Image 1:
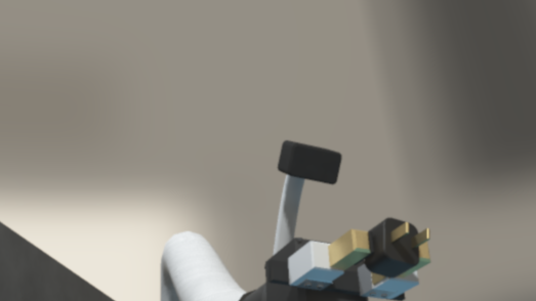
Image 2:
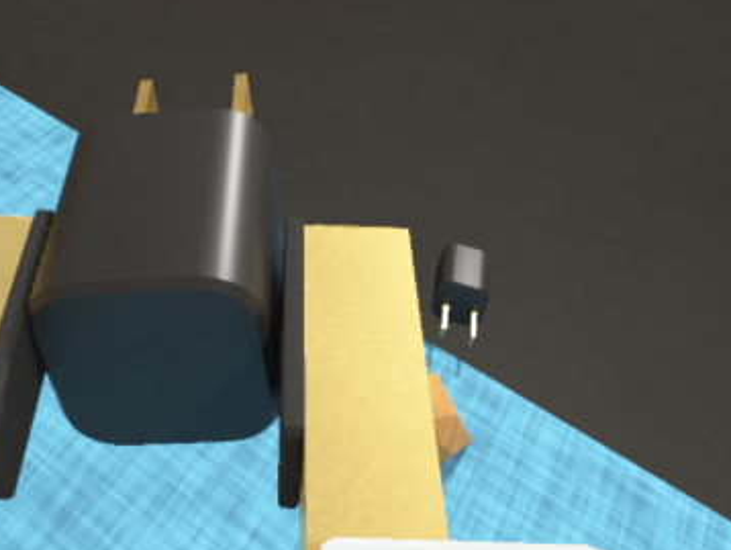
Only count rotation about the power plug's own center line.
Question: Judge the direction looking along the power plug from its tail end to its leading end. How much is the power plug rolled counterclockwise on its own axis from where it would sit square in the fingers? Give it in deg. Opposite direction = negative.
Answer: 7
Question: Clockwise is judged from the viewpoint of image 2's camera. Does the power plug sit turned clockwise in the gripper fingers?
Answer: no
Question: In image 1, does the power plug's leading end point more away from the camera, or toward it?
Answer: toward
